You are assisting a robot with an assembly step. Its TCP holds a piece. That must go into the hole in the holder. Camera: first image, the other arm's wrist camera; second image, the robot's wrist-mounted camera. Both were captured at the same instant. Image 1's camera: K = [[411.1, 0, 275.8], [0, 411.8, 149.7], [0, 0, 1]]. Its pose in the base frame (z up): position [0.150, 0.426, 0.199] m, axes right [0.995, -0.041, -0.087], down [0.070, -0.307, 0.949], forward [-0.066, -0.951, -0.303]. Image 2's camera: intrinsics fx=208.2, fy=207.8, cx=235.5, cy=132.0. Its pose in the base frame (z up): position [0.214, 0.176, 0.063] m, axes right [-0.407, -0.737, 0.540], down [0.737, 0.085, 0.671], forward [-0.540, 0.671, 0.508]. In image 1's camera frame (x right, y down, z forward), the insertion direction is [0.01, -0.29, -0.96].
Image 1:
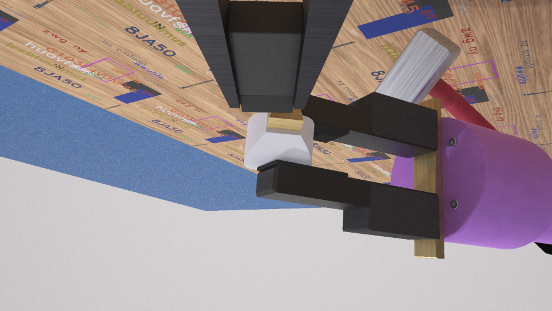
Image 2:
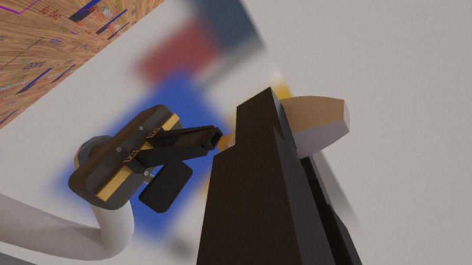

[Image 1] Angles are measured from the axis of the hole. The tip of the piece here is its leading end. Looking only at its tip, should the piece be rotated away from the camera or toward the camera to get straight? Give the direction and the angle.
Away from the camera, 2°
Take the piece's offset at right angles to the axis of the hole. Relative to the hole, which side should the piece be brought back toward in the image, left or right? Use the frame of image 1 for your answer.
Left
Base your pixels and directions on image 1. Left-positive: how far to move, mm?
7.0 mm
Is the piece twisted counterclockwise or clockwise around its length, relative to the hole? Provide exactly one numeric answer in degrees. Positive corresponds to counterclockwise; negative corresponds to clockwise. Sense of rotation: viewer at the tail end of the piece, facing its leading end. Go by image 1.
4
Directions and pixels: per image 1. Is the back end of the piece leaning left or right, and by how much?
Left, 2°
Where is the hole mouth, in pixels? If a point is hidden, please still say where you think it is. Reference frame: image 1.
(267, 100)
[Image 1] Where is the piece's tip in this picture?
(286, 112)
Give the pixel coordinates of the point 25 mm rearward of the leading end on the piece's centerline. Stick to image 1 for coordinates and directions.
(282, 132)
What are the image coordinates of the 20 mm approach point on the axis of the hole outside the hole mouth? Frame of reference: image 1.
(267, 121)
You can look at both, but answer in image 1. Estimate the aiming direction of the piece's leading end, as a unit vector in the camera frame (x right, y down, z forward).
[0.05, -0.25, -0.97]
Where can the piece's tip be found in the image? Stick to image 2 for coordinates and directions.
(221, 143)
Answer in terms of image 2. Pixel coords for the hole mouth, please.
(215, 138)
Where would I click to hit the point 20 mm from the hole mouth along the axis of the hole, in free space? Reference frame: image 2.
(234, 135)
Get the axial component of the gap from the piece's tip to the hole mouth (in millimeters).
10.5
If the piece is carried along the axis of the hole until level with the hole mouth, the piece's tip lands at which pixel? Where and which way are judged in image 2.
(211, 144)
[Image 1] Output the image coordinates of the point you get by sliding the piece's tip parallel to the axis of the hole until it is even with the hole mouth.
(287, 101)
